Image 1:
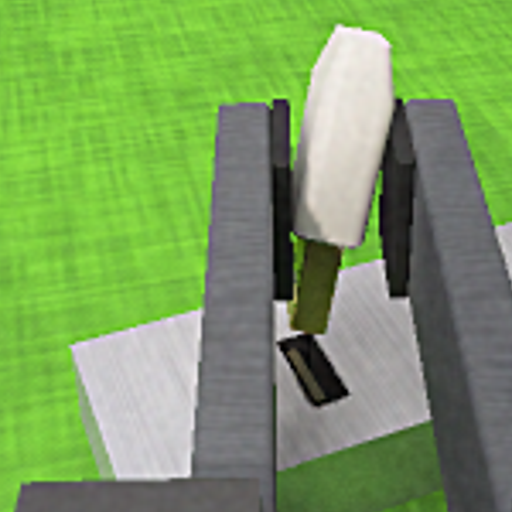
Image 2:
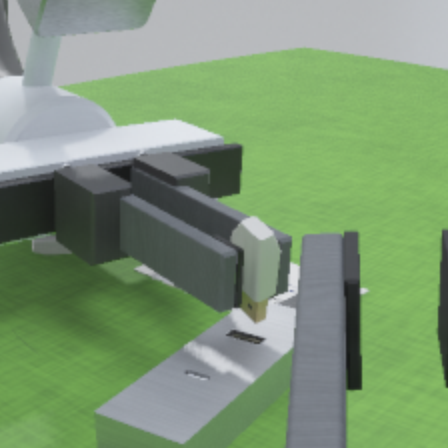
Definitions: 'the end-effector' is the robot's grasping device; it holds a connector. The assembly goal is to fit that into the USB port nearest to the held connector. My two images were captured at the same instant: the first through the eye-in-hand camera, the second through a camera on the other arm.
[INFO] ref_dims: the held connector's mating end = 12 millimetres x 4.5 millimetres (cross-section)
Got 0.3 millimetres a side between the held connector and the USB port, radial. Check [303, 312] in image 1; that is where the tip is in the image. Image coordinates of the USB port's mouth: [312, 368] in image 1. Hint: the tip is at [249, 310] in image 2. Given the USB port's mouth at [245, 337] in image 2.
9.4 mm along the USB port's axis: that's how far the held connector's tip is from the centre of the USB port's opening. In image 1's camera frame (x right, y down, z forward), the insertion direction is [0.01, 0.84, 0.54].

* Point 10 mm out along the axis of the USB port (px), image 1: [313, 310]
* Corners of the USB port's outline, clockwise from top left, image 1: [275, 341], [310, 331], [351, 396], [314, 408]
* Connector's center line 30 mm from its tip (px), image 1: [352, 82]
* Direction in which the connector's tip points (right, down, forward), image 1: [-0.19, 0.95, 0.24]
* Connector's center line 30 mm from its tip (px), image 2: [256, 242]
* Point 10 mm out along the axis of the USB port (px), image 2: [246, 309]
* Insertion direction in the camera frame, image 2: [-0.07, 0.93, 0.37]
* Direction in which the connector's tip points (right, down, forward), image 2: [-0.15, 0.72, 0.67]
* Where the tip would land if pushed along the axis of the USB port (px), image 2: [248, 336]
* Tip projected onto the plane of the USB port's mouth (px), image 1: [303, 366]
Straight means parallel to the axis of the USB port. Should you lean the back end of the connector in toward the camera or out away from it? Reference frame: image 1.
toward
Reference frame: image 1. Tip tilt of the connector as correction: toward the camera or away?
As correction, the tip should be tilted 19° away from the camera.
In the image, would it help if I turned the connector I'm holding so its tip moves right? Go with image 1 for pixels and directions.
Yes
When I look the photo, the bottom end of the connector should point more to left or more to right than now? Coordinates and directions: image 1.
right
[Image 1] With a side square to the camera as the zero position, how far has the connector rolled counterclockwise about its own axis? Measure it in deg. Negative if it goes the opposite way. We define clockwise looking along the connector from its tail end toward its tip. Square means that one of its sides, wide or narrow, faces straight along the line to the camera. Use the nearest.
+9
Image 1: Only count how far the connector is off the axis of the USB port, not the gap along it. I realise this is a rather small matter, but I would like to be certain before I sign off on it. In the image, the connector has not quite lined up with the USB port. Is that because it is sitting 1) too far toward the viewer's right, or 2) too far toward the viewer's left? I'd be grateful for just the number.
2
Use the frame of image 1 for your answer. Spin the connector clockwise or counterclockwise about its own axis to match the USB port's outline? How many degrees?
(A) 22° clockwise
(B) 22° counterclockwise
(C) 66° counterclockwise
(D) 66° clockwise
B
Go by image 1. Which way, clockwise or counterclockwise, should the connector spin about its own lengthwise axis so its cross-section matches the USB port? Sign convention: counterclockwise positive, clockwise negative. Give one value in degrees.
+22
